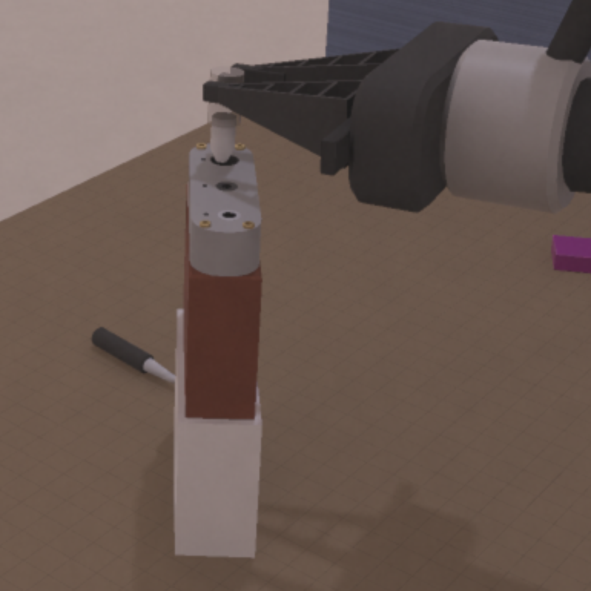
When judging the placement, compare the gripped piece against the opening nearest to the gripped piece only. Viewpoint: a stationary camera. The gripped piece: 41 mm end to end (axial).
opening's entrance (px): [224, 159]
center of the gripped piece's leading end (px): [221, 160]
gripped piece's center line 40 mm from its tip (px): [227, 72]
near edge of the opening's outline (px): [224, 165]
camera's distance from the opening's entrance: 65.9 cm
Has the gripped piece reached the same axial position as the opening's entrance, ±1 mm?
yes
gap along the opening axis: 0 mm
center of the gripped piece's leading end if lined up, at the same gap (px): [224, 159]
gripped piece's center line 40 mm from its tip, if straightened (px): [224, 74]
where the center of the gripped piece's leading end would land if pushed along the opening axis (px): [221, 161]
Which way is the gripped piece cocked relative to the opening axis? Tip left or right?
left
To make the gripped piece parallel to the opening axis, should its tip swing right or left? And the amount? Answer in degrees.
right, 2°
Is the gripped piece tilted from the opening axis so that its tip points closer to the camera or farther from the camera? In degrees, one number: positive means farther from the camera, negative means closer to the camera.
-3
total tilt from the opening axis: 3°
